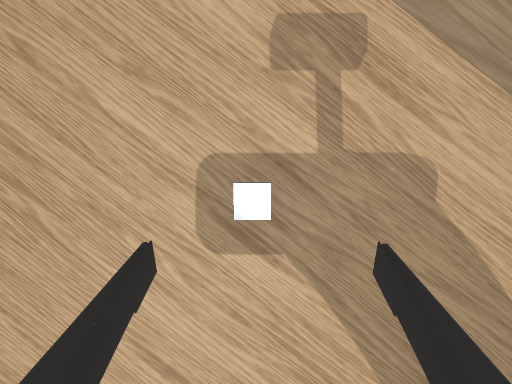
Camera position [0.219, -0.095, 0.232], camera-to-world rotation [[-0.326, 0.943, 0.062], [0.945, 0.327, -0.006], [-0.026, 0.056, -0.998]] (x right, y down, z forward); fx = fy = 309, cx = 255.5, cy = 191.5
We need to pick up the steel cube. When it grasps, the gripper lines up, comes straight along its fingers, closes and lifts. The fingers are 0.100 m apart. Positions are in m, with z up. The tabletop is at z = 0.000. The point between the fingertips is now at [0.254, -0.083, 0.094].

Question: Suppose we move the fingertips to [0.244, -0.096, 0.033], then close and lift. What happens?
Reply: The fingers miss it, and close on air.

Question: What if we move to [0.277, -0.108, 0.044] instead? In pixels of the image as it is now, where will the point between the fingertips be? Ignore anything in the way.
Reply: [214, 256]

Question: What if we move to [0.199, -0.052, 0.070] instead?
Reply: [355, 165]

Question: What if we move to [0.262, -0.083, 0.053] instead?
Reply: [259, 250]
